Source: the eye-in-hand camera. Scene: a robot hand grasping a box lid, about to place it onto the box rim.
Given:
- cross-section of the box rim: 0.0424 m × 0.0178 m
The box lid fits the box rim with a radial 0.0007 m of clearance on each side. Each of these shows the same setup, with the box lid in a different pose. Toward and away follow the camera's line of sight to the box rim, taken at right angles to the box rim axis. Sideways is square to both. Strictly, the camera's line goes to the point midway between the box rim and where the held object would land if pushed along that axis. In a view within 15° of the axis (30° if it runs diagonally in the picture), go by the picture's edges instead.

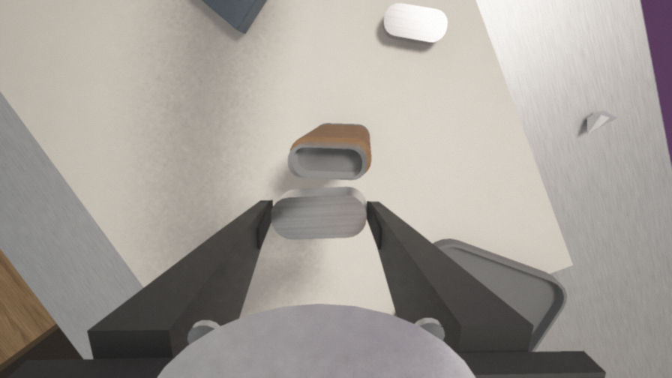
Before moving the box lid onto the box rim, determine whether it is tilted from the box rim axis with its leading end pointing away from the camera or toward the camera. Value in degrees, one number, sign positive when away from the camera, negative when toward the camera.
0.0
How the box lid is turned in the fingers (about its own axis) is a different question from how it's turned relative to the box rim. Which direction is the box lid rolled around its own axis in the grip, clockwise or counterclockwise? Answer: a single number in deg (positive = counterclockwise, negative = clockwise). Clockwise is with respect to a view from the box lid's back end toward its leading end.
5.8
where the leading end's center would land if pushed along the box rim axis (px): (324, 202)
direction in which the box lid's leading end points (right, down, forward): [0.09, -0.28, 0.96]

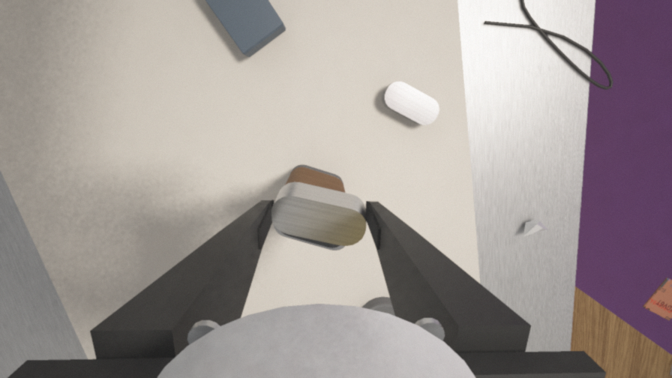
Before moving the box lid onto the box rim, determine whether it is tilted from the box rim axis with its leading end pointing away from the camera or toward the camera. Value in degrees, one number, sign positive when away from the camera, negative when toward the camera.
-12.7
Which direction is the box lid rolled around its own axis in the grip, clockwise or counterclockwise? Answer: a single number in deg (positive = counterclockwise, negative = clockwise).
-11.0
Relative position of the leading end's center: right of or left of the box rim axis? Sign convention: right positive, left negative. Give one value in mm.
4.2
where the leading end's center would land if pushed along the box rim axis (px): (321, 204)
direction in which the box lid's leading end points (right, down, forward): [0.04, -0.46, 0.89]

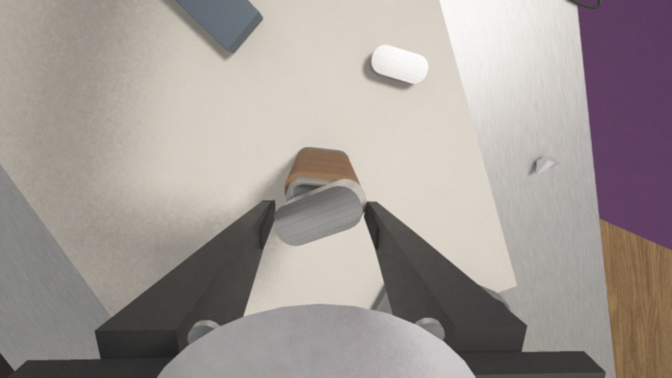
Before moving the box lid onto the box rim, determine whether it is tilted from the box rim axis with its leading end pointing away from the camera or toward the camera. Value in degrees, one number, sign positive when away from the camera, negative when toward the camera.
1.8
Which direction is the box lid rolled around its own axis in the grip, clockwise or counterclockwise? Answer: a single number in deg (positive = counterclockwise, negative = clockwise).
24.8
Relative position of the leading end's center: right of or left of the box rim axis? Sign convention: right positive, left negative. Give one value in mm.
0.1
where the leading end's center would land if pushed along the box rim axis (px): (324, 199)
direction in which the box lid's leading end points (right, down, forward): [0.21, -0.25, 0.94]

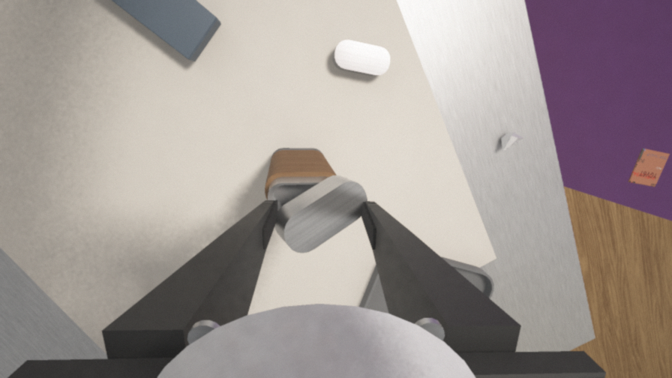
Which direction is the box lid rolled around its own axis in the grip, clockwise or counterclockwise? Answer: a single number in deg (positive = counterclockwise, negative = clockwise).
26.3
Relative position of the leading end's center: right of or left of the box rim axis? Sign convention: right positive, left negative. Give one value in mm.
3.7
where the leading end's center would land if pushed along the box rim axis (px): (312, 197)
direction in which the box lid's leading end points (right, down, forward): [-0.46, -0.25, 0.85]

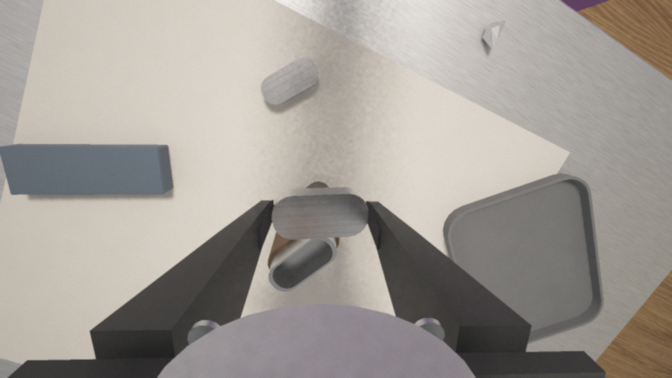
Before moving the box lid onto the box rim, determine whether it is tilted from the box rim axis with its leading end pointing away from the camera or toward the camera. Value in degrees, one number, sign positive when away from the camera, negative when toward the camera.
2.0
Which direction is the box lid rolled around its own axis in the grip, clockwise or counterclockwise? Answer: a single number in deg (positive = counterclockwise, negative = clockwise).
2.0
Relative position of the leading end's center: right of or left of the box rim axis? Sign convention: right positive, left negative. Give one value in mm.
8.0
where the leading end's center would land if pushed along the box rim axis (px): (319, 207)
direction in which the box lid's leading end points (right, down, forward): [-0.12, -0.24, 0.96]

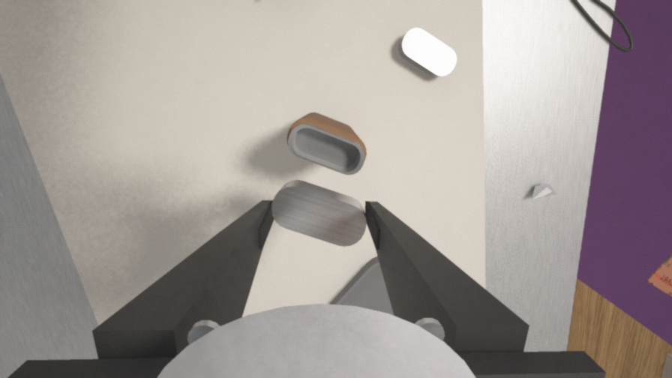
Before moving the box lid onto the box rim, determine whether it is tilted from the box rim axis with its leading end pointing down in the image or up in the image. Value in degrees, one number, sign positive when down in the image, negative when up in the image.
1.4
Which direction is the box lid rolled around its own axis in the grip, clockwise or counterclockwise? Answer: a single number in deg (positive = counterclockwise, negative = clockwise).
-17.3
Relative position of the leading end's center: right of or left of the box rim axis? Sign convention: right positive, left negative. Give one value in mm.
-3.1
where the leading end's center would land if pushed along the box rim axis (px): (321, 201)
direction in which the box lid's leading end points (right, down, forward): [0.02, -0.25, 0.97]

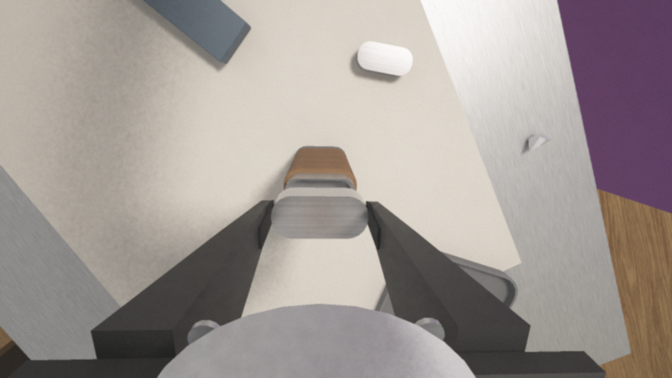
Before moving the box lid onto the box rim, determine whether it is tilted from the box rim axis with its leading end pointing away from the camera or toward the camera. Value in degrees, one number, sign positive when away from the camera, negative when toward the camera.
0.0
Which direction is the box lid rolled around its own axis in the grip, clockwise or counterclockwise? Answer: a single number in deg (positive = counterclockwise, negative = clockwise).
0.0
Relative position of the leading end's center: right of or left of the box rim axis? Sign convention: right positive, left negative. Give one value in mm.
0.0
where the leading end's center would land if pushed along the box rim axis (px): (320, 192)
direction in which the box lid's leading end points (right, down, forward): [-0.05, -0.29, 0.96]

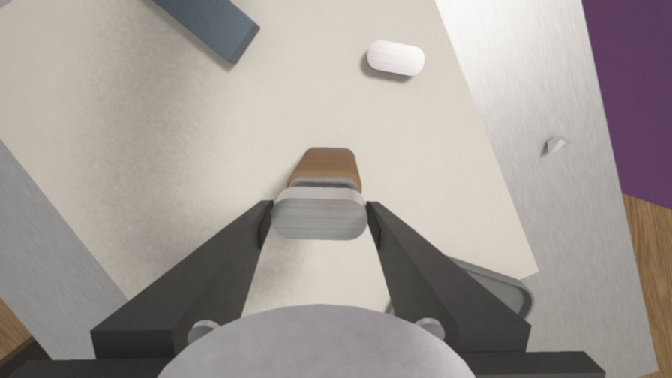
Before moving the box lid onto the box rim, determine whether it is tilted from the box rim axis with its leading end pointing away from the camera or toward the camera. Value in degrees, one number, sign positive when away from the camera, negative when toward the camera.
-5.0
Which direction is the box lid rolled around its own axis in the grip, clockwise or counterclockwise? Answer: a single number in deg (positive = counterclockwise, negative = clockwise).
0.3
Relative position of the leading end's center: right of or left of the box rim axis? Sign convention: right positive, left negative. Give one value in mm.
0.0
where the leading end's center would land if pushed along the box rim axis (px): (323, 195)
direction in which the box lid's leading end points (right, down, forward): [0.01, -0.37, 0.93]
